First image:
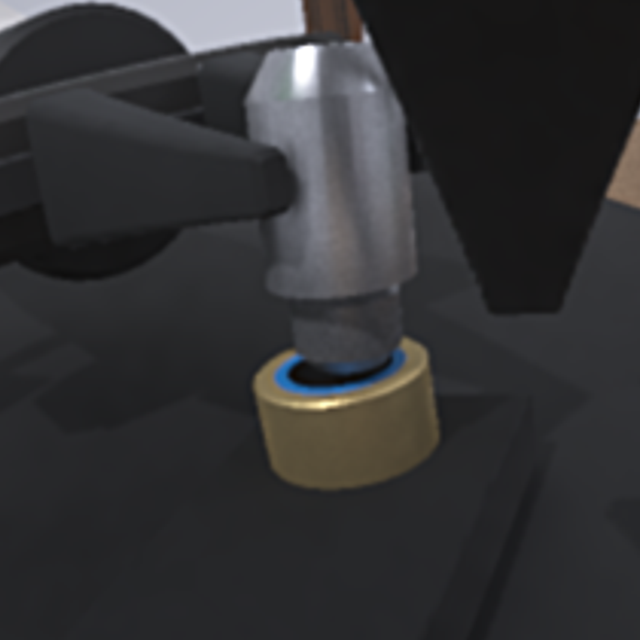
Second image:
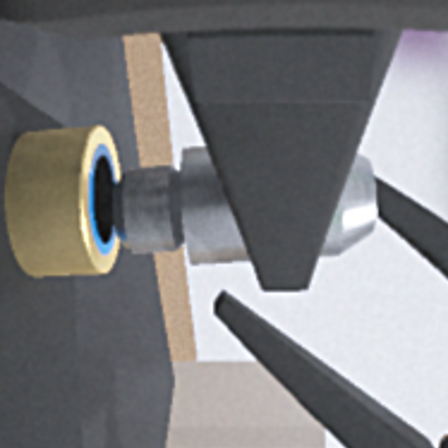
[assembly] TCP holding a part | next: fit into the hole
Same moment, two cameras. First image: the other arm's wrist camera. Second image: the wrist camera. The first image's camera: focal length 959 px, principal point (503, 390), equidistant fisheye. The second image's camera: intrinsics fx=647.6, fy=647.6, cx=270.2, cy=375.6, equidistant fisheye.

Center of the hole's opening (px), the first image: (340, 366)
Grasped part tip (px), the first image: (351, 359)
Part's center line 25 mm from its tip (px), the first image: (334, 208)
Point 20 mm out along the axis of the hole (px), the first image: (320, 251)
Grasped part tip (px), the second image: (119, 212)
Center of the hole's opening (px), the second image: (104, 199)
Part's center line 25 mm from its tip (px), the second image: (242, 202)
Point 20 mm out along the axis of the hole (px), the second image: (204, 194)
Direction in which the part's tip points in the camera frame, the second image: [-1.00, 0.06, -0.01]
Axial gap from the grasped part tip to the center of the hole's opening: 2.2 mm
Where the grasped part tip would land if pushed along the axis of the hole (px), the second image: (108, 213)
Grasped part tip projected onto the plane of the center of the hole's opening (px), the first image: (353, 372)
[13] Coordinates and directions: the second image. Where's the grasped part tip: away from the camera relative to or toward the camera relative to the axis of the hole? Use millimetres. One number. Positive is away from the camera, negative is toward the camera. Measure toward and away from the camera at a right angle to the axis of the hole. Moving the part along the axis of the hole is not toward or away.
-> 3.0
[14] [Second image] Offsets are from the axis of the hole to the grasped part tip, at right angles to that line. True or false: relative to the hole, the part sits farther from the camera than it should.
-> True
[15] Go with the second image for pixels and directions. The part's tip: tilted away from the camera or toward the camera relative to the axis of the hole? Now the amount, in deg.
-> Toward, 2°
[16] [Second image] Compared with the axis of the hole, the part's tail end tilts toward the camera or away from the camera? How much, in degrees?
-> Away, 2°
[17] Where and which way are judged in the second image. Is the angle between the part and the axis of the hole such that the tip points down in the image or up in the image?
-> Down
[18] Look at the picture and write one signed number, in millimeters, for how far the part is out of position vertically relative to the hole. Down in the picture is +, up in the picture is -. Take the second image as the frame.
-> +2.9 mm
